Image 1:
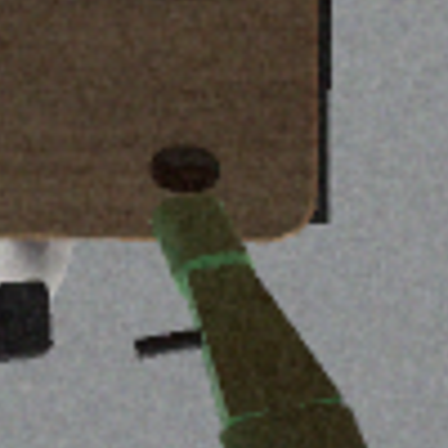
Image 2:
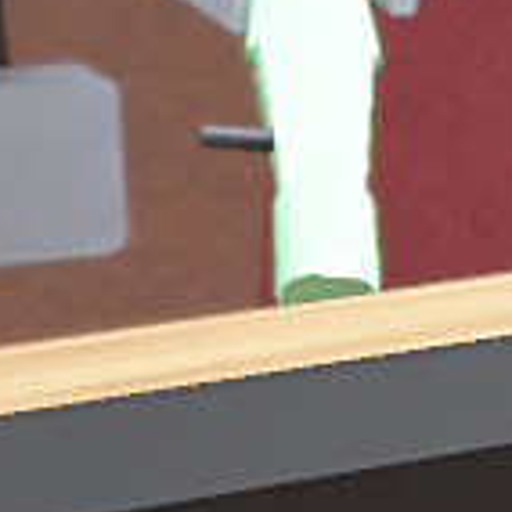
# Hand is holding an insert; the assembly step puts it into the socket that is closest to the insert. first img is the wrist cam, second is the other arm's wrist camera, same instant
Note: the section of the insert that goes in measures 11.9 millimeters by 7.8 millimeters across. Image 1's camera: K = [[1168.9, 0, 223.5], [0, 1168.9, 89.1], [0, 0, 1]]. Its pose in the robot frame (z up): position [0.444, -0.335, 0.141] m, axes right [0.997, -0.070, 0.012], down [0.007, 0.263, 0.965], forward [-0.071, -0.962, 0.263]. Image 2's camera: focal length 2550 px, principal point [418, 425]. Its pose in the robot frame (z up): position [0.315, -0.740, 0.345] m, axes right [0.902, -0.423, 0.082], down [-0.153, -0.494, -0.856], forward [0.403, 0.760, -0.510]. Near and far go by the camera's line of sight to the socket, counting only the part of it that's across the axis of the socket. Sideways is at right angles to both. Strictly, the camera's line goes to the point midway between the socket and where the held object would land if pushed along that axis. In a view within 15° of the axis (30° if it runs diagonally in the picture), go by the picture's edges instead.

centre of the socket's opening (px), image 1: [184, 169]
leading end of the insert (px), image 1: [186, 214]
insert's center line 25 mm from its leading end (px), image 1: [231, 309]
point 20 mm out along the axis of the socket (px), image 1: [172, 209]
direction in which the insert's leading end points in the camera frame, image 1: [-0.28, -0.44, 0.86]
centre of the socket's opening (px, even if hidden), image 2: [399, 403]
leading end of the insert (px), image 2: [328, 300]
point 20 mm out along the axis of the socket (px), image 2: [324, 316]
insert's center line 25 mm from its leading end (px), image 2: [320, 168]
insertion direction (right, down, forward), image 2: [0.42, 0.49, -0.76]
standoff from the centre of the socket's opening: 25.4 mm
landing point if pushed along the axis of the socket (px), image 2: [423, 409]
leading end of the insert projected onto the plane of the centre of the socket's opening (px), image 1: [201, 162]
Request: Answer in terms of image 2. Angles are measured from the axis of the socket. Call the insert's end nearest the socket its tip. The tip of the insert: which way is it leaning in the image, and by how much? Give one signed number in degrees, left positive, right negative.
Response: 23°
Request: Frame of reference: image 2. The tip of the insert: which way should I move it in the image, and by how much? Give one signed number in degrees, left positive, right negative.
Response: -23°
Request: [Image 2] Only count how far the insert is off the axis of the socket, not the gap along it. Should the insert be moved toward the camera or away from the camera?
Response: toward the camera
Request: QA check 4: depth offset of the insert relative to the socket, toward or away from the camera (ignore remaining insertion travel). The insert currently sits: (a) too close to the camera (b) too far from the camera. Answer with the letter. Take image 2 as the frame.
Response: b
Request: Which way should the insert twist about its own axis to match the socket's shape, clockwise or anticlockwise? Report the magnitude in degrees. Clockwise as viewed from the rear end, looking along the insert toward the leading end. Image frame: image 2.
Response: 0°
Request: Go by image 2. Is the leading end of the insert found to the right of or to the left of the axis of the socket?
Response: right
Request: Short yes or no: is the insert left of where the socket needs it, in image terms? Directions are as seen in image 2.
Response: No
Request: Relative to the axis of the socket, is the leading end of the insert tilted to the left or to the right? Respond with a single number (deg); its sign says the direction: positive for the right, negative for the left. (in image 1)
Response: -22
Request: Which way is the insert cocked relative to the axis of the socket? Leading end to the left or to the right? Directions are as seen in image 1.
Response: left
